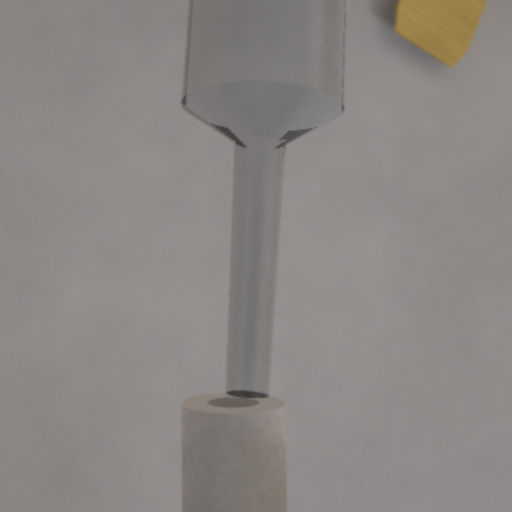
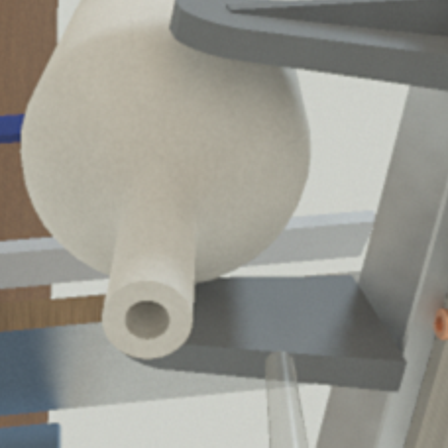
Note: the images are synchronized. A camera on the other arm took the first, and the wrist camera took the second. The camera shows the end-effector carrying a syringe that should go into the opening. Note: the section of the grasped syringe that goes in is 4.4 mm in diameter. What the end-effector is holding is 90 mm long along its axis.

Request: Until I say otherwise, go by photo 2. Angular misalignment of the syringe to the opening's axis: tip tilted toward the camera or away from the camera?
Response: away

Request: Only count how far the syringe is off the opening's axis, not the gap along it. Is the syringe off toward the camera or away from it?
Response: away

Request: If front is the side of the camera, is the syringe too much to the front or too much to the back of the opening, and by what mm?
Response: Too much to the back, 3.4 mm.

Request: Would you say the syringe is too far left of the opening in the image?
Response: No
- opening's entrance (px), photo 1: [233, 402]
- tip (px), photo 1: [247, 394]
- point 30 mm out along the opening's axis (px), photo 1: [230, 129]
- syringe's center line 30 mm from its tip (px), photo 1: [265, 40]
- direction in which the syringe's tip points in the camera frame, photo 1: [-0.06, 0.99, -0.14]
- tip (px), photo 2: [279, 364]
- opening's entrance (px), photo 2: [147, 320]
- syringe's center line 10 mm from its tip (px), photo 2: [285, 420]
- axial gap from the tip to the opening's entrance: 3.8 mm
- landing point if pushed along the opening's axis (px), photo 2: [277, 343]
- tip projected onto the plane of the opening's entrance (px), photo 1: [248, 443]
